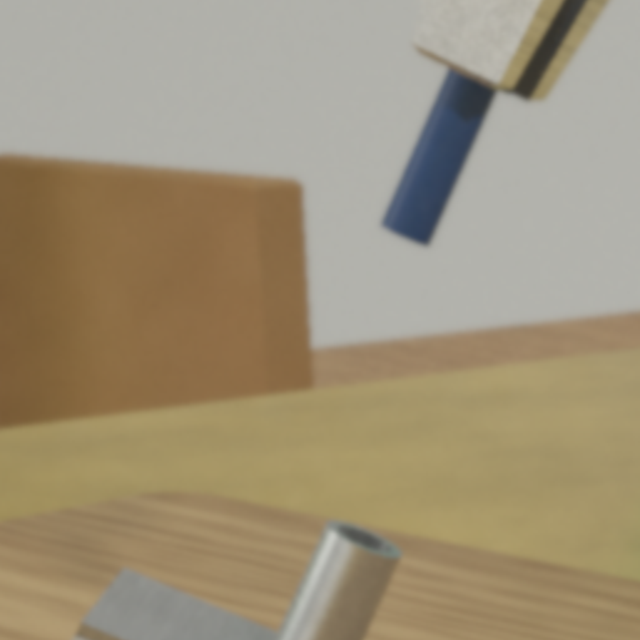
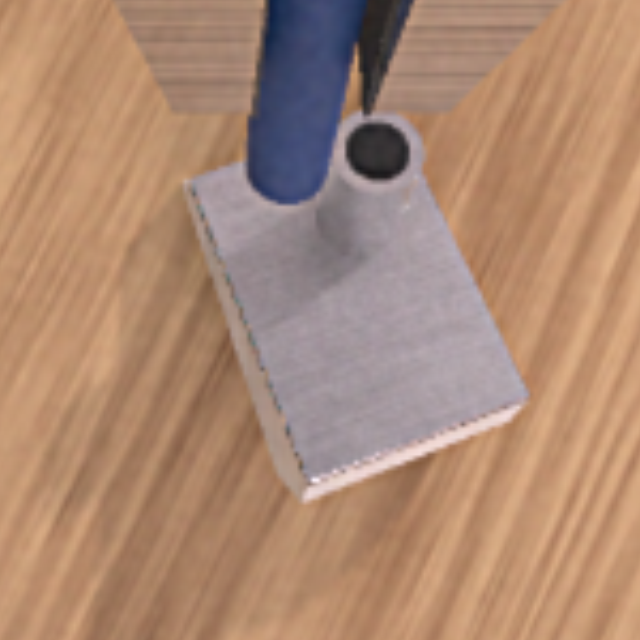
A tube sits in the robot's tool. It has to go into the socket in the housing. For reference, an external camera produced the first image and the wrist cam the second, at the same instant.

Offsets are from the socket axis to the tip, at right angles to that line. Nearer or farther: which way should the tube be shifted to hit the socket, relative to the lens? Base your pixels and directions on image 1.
Nearer

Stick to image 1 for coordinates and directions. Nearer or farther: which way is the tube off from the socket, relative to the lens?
Farther

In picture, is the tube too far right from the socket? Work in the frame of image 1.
No

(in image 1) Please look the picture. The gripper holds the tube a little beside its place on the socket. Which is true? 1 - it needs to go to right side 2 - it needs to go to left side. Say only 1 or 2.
1

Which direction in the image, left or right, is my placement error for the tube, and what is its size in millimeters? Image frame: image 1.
Left, 13.9 mm
